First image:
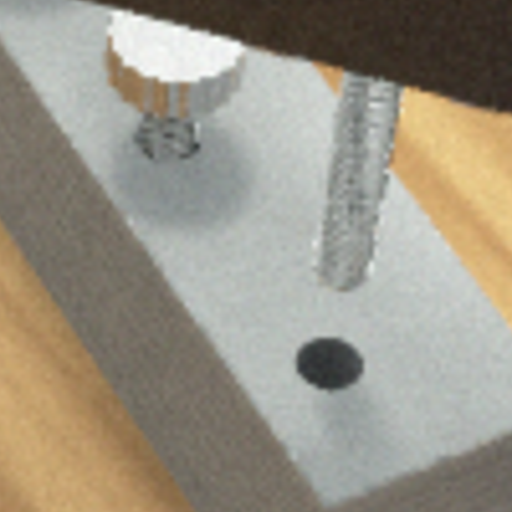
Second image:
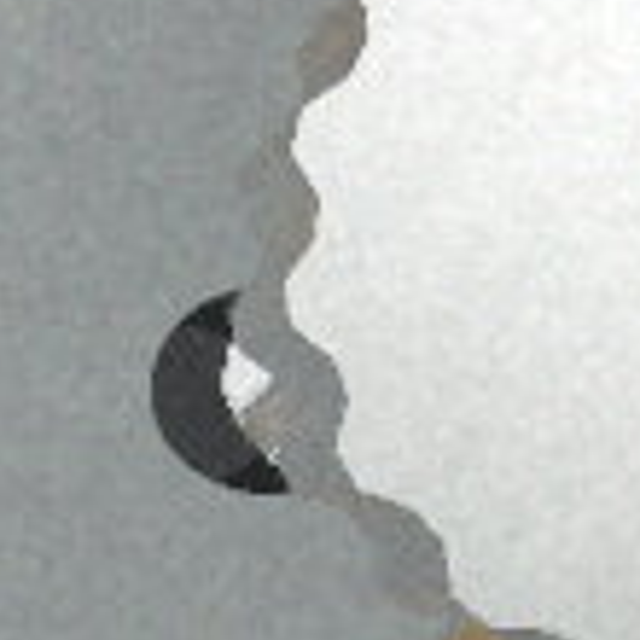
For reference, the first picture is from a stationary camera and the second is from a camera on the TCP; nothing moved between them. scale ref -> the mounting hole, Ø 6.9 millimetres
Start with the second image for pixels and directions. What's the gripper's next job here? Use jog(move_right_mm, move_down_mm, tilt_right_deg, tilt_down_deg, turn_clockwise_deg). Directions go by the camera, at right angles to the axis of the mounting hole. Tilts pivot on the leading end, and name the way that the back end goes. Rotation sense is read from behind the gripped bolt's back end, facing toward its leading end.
jog(0.1, -0.1, 0, 1, 0)
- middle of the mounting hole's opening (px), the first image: (329, 363)
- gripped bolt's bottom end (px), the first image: (341, 269)
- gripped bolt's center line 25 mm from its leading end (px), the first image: (370, 99)
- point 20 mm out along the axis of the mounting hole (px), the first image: (348, 235)
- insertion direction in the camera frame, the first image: [-0.02, 0.60, 0.80]
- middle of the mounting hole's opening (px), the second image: (268, 389)
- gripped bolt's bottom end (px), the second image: (344, 378)
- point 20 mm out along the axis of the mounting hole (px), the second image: (387, 365)
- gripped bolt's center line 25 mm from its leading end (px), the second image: (579, 313)
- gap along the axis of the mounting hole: 14.7 mm
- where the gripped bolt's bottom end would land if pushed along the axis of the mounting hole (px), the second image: (264, 393)
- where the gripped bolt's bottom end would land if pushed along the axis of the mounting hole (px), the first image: (328, 362)
